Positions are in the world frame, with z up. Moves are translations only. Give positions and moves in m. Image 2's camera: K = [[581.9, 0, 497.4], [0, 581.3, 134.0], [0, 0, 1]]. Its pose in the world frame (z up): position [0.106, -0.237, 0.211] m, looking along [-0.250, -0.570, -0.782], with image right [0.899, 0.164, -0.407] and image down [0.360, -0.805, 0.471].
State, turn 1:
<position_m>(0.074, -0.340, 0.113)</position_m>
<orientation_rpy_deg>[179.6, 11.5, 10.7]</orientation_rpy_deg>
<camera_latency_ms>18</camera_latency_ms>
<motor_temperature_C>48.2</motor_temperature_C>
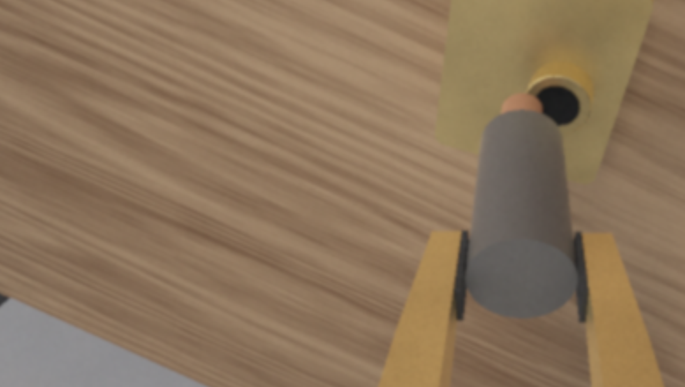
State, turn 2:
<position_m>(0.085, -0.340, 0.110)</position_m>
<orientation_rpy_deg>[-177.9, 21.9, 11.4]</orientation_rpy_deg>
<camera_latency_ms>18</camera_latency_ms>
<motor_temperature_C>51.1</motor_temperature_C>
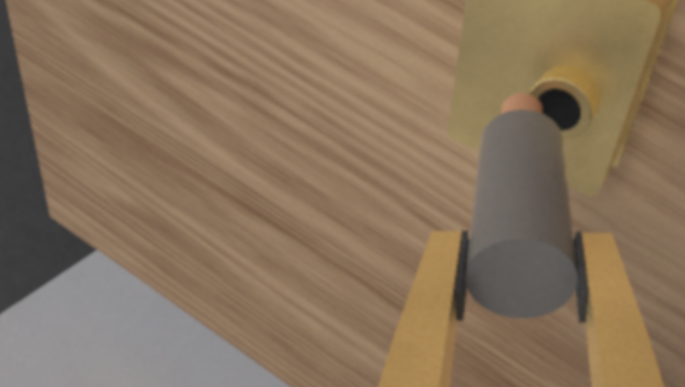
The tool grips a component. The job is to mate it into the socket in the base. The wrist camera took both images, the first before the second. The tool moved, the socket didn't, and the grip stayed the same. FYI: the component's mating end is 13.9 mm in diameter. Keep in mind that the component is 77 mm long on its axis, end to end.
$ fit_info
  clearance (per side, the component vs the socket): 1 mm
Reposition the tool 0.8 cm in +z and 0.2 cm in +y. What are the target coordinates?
(0.085, -0.338, 0.118)

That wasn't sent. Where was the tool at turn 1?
(0.074, -0.340, 0.113)
